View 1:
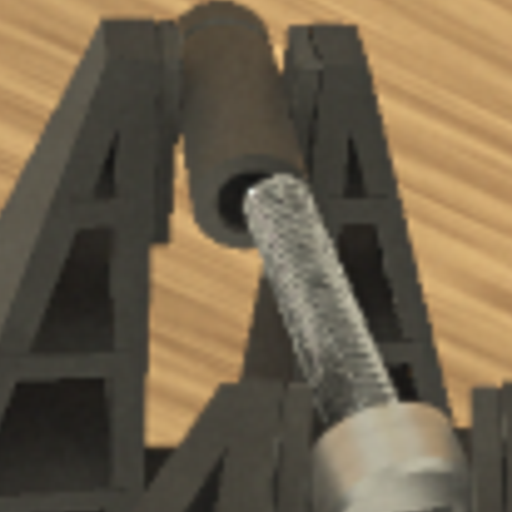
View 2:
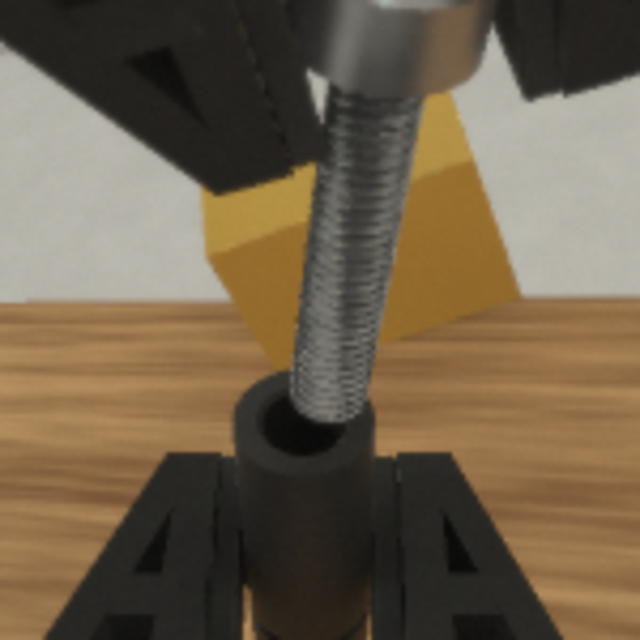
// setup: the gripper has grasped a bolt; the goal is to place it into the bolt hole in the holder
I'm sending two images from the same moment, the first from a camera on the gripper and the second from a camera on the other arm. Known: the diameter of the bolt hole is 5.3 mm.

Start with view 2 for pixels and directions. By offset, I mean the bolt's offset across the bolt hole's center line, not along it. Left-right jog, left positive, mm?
1.5 mm

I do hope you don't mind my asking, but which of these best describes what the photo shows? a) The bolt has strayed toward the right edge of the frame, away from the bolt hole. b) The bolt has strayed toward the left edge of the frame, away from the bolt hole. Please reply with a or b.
a

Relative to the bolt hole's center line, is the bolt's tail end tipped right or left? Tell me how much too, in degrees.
right, 6°

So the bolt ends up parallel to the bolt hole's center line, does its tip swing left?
no

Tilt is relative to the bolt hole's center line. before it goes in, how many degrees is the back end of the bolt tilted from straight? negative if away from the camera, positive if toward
+2°

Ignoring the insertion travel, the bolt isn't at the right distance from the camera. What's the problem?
It's too far from the camera.

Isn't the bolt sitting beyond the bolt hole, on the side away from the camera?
Yes
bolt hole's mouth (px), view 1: (252, 203)
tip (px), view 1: (275, 200)
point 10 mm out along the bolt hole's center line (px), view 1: (270, 289)
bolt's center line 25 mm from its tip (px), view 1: (377, 451)
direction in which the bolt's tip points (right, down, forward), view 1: [-0.34, -0.62, 0.70]
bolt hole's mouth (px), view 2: (303, 419)
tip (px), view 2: (327, 394)
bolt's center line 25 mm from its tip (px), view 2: (382, 47)
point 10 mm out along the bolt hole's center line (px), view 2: (299, 301)
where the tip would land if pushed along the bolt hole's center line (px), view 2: (328, 406)
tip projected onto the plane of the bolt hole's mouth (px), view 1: (273, 191)

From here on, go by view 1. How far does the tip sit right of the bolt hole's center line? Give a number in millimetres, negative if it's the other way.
1.7

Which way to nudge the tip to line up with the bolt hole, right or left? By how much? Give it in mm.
left, 1.7 mm

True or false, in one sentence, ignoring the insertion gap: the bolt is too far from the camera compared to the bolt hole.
False, it is not too far from the camera.

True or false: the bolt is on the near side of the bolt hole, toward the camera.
True
